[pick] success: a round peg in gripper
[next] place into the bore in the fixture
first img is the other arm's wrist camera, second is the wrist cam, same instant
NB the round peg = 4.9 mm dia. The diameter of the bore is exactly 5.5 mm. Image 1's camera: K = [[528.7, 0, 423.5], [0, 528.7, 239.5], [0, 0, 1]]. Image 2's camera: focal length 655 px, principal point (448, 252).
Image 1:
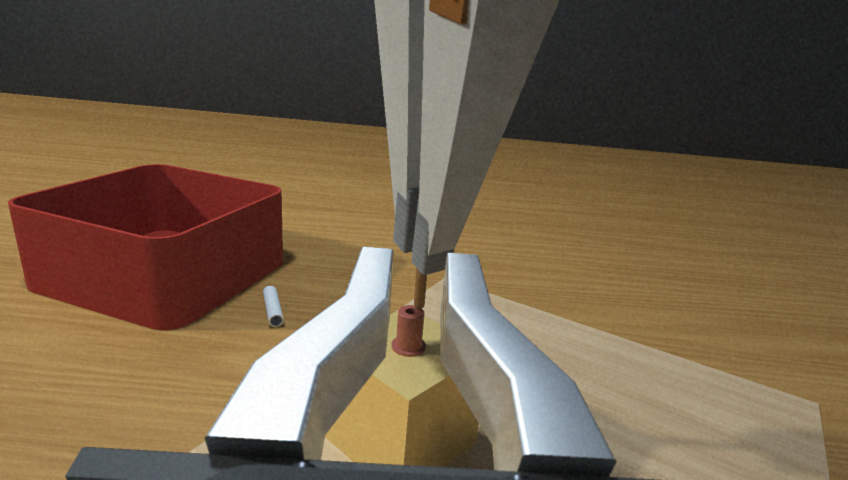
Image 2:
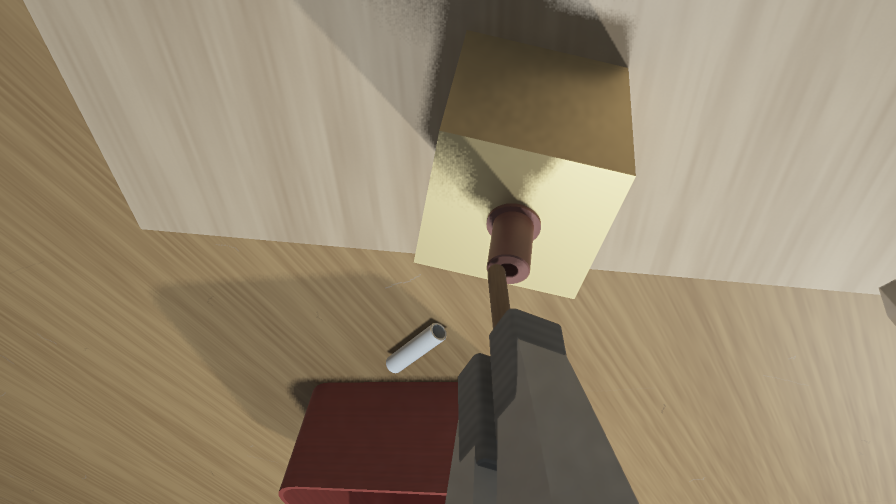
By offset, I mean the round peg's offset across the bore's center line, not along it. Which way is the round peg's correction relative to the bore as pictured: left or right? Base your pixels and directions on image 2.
Right
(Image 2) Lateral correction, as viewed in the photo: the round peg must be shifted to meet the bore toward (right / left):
Right
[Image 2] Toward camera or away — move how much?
2 mm away from the camera.
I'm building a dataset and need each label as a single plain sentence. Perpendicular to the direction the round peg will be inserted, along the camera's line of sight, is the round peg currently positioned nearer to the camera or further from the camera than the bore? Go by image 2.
It is positioned nearer to the camera.
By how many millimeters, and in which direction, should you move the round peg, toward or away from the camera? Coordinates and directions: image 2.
2 mm away from the camera
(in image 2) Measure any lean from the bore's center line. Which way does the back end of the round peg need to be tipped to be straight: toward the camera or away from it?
The back end needs to be tipped away from the camera.
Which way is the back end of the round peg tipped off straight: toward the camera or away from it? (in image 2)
The back end is tipped toward the camera.
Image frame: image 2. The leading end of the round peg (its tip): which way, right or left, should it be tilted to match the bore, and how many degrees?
Right, 10°
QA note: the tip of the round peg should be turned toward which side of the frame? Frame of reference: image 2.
Right
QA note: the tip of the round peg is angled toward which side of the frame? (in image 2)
Left
